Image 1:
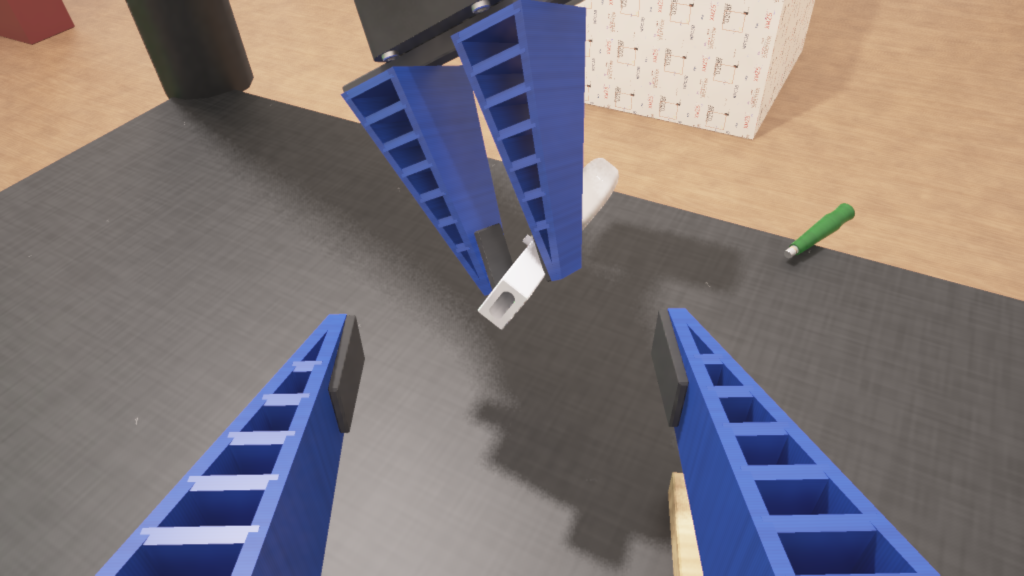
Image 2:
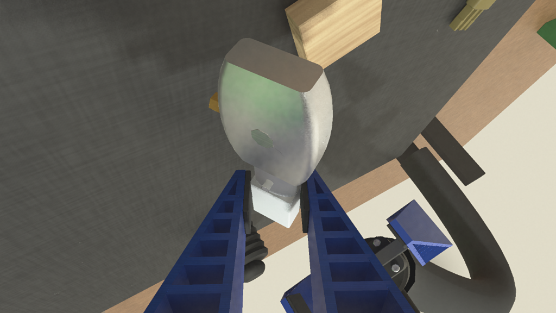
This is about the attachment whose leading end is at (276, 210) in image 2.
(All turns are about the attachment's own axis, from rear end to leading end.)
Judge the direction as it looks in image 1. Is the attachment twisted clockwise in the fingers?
No
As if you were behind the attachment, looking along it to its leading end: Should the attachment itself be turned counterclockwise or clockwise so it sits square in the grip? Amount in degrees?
31° counterclockwise
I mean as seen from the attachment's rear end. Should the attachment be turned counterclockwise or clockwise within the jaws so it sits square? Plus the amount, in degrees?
31° counterclockwise
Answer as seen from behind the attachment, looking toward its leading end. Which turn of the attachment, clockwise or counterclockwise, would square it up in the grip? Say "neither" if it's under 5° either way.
Counterclockwise
